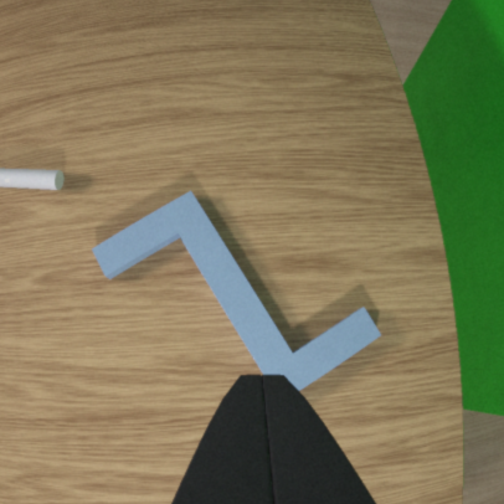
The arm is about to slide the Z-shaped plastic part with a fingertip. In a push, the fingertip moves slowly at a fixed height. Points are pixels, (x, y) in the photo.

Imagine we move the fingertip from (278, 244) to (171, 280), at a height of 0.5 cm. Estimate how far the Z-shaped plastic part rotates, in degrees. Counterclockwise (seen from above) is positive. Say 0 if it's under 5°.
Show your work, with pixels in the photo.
In the photo, it goes mostly left.
The center of mass is at (234, 293).
The push's line passes above the center of mass.
Pushing left, above the center of mass, turns it counterclockwise.
Answer: 25
